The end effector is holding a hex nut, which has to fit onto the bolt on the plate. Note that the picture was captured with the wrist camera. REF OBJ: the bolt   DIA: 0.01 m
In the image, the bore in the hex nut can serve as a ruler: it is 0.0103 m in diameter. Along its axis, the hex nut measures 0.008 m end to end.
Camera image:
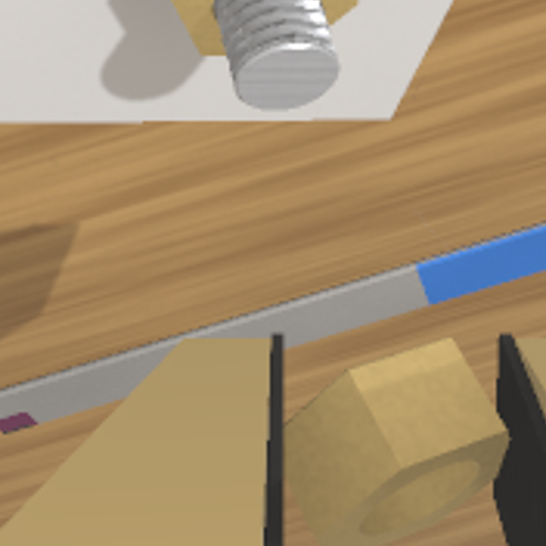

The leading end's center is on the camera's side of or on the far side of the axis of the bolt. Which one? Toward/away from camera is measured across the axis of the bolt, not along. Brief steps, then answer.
Leading end at (368, 403), bolt at (287, 80)
Gap along the axis ≈ 30.2 mm
Pushed straight on, it lands at (289, 100)
Its miss has a component of 19.7 px away from the camera
Scale that way ≈ 6.45 px/mm
Offset = 19.7 / 6.45 = 3.1 mm
Answer: Far side
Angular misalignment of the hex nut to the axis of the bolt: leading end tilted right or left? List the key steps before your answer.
Leading end at (368, 403)
10 mm back along its center line: (430, 516)
If it were straight, that would be at (400, 526)
The difference has a component of 31.0 px right
At about 13.36 px/mm, that's 31.0 / 13.36 = 2.3 mm
Its tail end leans asin(2.3 / 10) = 13° that way, so its leading end points left
Answer: Left
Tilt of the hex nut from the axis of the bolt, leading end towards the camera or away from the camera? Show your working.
If it were straight, the hex nut would be seen about 68° from end-on
It's seen about 71° from end-on
Its tail end leans 71 - 68 = 3° away from the camera, so its leading end points towards the camera
Answer: Towards
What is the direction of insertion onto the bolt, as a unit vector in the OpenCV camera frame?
[-0.21, -0.80, 0.56]
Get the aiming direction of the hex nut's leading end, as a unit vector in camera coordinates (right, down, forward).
[-0.43, -0.74, 0.51]
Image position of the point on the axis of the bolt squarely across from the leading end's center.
(368, 387)
